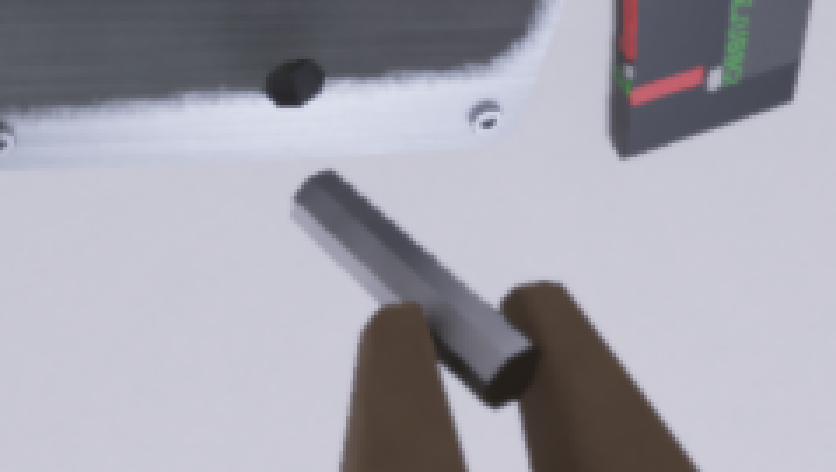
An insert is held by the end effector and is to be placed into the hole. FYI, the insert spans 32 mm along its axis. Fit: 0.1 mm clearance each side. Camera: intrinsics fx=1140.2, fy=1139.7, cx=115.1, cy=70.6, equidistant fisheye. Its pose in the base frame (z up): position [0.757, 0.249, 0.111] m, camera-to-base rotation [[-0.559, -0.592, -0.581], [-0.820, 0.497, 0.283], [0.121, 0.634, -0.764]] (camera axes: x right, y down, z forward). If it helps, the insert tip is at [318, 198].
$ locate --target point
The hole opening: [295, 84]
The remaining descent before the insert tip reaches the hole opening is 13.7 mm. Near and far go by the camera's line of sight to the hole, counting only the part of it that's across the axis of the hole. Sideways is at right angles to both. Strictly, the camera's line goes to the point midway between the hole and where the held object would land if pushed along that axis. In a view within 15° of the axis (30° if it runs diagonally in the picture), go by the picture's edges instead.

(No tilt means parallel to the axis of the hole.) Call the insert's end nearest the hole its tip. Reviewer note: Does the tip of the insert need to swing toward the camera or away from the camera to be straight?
The tip needs to swing 4° toward the camera.
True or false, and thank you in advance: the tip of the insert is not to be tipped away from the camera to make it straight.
True
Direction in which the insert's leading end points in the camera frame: [-0.42, -0.42, 0.80]
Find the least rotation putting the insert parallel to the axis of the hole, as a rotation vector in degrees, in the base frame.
[-21, 1, 0]
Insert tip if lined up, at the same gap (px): [326, 169]
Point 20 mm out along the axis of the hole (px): [342, 213]
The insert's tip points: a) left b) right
a
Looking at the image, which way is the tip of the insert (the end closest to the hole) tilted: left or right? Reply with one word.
left
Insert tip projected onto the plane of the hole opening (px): [288, 113]
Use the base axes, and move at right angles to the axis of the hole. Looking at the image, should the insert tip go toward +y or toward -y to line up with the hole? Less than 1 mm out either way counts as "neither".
-y
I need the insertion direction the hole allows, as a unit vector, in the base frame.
[0.00, 0.00, -1.00]
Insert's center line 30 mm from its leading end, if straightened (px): [396, 434]
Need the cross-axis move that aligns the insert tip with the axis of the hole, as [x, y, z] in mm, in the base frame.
[3.4, -2.7, 0.0]
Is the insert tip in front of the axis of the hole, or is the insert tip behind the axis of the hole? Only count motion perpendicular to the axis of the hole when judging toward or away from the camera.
Behind
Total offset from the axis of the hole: 4.3 mm
